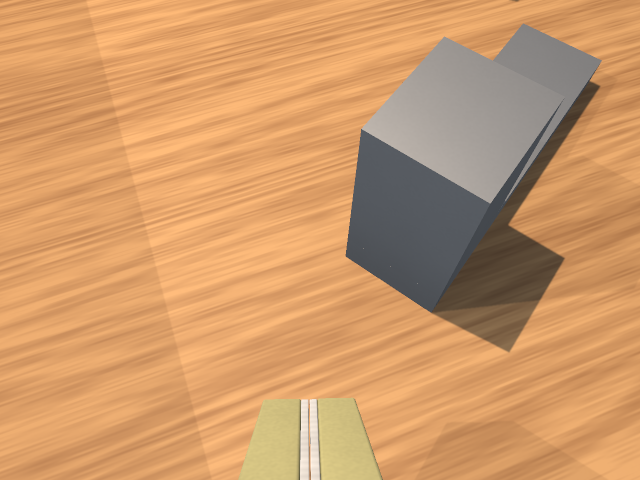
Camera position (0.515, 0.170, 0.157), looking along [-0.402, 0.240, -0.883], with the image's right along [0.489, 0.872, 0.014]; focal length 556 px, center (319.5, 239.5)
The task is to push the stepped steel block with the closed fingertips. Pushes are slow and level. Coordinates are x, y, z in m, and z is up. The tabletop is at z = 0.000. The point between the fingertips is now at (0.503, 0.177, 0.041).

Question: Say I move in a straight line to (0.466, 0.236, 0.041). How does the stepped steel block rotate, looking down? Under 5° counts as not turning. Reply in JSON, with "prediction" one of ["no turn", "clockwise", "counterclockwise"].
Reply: {"prediction": "no turn"}

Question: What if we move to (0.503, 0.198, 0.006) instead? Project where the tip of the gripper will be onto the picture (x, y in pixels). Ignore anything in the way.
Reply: (378, 430)

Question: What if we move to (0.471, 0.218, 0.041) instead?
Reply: (397, 236)

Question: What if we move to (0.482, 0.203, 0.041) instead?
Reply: (368, 305)

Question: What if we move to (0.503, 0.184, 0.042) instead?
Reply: (339, 434)

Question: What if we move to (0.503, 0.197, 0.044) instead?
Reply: (397, 399)

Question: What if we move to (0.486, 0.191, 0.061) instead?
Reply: (333, 313)

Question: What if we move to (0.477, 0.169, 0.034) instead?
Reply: (223, 367)
